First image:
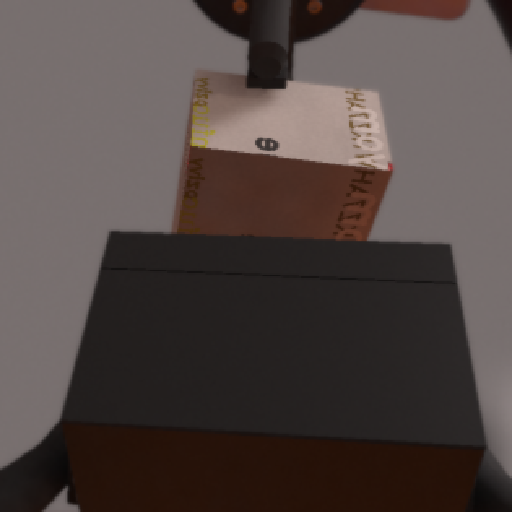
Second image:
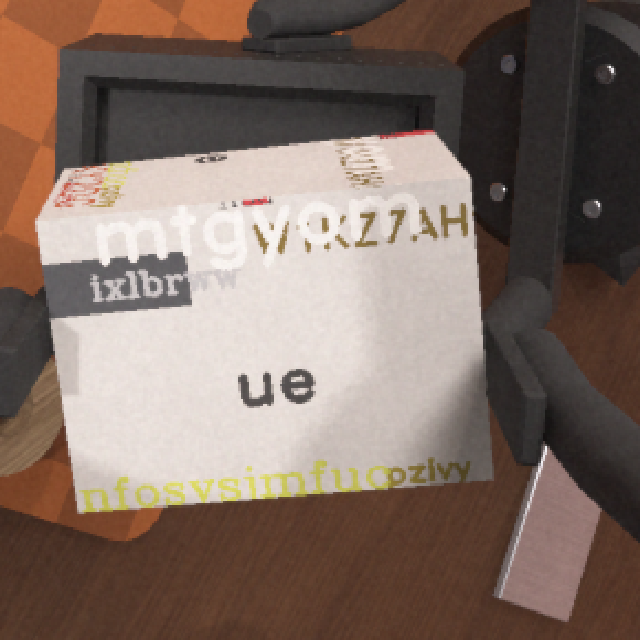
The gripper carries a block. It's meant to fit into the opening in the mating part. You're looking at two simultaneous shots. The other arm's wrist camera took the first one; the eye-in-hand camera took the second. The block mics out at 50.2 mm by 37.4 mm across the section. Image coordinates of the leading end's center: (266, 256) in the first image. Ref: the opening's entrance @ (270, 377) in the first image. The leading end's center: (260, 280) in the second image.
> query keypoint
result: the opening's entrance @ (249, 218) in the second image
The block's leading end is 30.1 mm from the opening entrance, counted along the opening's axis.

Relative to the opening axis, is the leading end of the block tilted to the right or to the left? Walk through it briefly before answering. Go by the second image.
Leading end at (260, 280)
20 mm back along its center line: (265, 334)
If it were straight, that would be at (256, 324)
The difference has a component of 8.7 px to the right
At about 8.2 px/mm, that's 8.7 / 8.2 = 1.1 mm
Its back end leans asin(1.1 / 20) = 3° that way, so its leading end points to the left
Final answer: Left
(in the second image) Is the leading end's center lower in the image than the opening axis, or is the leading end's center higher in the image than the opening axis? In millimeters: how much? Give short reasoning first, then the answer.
Leading end at (260, 280), opening at (249, 218)
Gap along the axis ≈ 30.1 mm
Pushed straight in, it lands at (264, 230)
Its miss has a component of 11.6 px toward the bottom of the picture
Scale that way ≈ 5.97 px/mm
Offset = 11.6 / 5.97 = 1.9 mm
Final answer: Lower, 1.9 mm
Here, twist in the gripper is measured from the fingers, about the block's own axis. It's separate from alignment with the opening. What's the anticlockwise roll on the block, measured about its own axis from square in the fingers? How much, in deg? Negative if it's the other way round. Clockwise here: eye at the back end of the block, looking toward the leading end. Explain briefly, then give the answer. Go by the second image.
Across its leading end, its midline runs from (82, 297) to (443, 262)
Square in the fingers, that would run from (80, 269) to (443, 290)
So it's rolled about 9° anticlockwise
Final answer: +9
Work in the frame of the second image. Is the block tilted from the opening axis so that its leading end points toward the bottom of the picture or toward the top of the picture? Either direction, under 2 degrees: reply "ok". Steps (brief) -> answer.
Leading end at (260, 280)
20 mm back along its center line: (265, 334)
If it were straight, that would be at (256, 324)
The difference has a component of 9.9 px toward the bottom of the picture
At about 7.89 px/mm, that's 9.9 / 7.89 = 1.3 mm
Its back end leans asin(1.3 / 20) = 4° that way, so its leading end points toward the top of the picture
Final answer: Up
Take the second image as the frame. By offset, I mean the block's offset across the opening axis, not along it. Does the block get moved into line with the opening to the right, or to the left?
left
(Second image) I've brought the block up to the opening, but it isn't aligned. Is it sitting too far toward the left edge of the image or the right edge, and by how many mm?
The right edge, 2.6 mm
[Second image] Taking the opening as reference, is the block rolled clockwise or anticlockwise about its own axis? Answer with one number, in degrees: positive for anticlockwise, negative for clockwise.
+9
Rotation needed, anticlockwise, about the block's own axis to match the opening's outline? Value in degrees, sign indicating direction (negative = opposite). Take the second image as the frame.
-9
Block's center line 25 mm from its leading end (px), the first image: (264, 178)
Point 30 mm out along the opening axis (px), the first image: (275, 266)
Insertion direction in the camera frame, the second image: [0.12, -0.13, 0.98]
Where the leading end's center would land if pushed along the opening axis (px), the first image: (260, 366)
